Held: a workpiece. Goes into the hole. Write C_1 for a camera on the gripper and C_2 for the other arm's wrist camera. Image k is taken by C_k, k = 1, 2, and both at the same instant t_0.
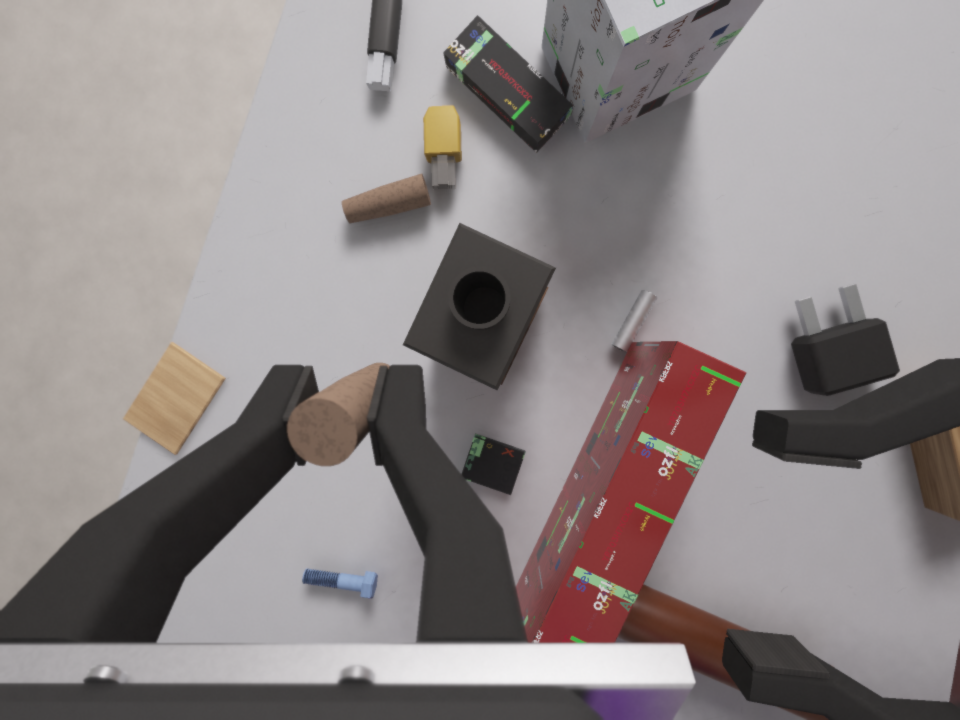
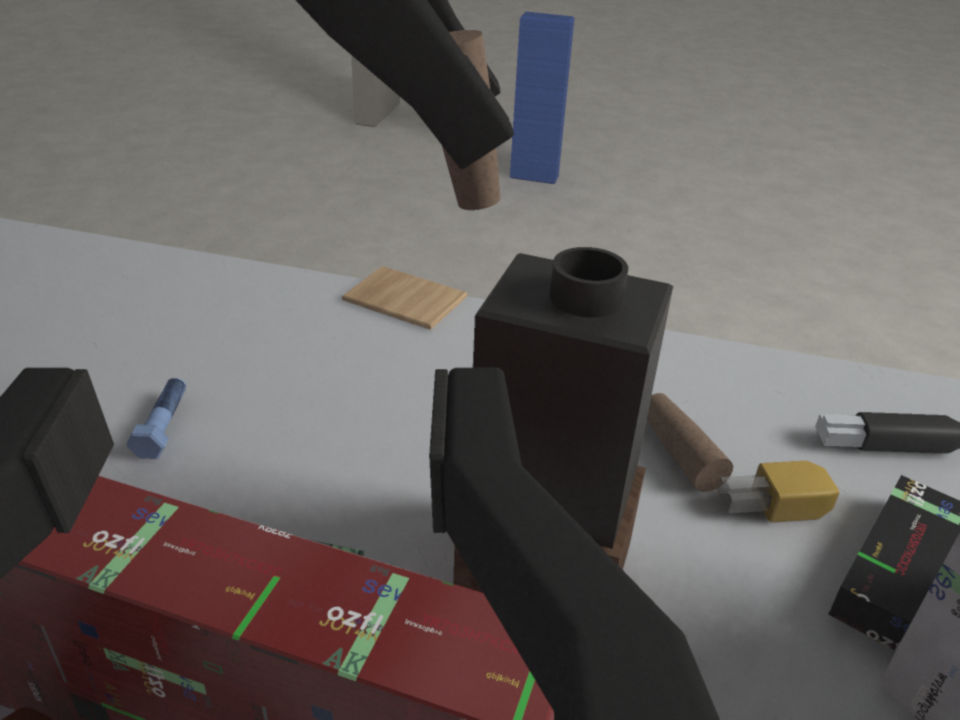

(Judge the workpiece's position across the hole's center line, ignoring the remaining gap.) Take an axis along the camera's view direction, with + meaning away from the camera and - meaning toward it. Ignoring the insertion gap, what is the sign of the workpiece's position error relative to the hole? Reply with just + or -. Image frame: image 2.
+
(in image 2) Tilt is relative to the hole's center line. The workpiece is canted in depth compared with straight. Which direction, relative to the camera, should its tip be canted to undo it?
Away from the camera
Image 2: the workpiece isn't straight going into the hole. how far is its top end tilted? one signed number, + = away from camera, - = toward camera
+2°
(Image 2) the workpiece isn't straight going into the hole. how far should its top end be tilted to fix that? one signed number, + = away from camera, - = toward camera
-2°
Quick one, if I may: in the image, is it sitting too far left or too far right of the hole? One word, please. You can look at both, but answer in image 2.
left
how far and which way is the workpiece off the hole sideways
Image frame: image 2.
31 mm left
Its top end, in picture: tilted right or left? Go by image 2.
left
